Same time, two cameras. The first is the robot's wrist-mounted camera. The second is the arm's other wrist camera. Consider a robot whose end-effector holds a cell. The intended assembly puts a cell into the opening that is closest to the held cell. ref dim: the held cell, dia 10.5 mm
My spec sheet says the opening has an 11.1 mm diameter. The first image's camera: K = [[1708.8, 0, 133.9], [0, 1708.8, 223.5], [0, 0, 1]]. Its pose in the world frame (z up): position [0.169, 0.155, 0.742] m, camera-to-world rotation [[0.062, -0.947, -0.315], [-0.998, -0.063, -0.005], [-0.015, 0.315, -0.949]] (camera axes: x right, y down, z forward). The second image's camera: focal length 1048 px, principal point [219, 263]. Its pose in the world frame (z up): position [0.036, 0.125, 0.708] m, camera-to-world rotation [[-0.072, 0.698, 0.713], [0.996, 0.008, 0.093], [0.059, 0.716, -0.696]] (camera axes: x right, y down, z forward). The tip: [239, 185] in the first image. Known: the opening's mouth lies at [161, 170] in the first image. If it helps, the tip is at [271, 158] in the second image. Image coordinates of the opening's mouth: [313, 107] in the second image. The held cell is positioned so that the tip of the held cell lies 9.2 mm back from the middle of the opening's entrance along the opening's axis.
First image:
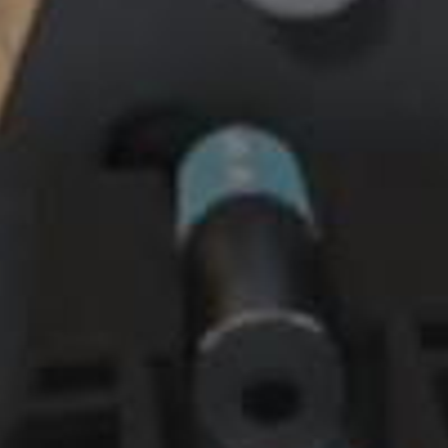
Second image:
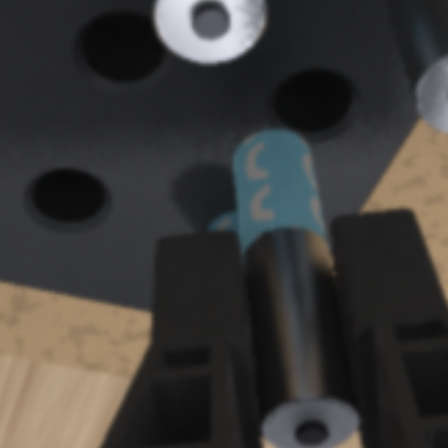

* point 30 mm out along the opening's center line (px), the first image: [161, 284]
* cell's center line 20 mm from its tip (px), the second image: [287, 265]
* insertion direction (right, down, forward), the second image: [-0.06, -0.72, 0.70]
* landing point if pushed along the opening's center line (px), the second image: [265, 116]
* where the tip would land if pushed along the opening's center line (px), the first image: [234, 156]
